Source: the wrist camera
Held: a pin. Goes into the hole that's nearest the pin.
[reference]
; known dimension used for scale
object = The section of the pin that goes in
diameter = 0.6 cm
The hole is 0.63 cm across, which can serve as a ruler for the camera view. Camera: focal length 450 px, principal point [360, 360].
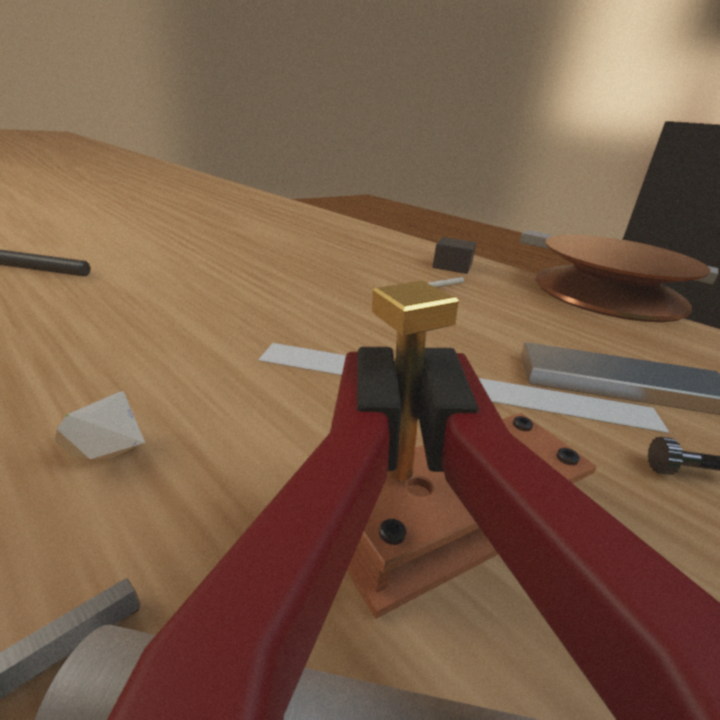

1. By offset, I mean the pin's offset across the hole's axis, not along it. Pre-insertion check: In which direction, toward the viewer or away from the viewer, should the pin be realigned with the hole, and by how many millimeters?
Toward the viewer, 1.4 mm

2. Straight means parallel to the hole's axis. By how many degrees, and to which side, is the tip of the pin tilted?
4° to the right

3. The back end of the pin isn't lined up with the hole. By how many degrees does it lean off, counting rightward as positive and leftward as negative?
-4°

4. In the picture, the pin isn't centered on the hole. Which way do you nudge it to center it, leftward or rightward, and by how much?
Rightward, 5.0 mm

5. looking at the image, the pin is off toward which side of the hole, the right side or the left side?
the left side
